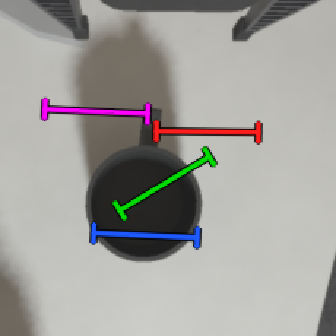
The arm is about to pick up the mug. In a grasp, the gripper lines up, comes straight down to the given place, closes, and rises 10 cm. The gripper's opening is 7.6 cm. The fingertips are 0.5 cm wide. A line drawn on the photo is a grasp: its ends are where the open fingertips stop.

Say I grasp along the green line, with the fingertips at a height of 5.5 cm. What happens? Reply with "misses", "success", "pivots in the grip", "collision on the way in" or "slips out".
success
